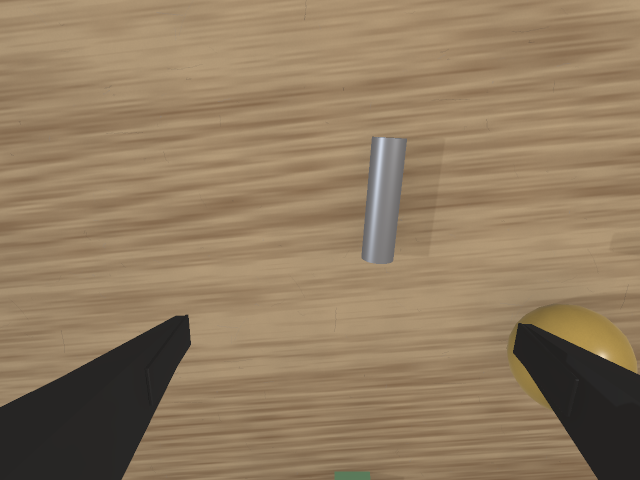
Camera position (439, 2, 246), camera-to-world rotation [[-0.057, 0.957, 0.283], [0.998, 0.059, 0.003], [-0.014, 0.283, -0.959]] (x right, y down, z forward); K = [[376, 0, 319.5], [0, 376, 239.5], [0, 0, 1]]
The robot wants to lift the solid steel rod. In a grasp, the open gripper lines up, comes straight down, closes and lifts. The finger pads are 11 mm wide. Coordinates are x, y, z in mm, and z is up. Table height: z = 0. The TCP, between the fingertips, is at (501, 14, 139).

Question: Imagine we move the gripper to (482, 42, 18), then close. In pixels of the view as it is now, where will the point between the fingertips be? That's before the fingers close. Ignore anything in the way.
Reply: (386, 206)

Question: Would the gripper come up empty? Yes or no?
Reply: Yes

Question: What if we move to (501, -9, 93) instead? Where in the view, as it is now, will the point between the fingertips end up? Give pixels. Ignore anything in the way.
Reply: (292, 276)

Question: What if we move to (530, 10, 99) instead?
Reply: (330, 343)
